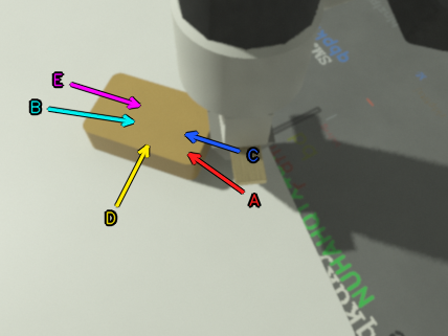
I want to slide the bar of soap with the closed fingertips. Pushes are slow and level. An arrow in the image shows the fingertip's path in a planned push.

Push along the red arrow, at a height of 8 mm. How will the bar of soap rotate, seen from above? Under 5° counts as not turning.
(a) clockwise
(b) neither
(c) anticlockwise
b
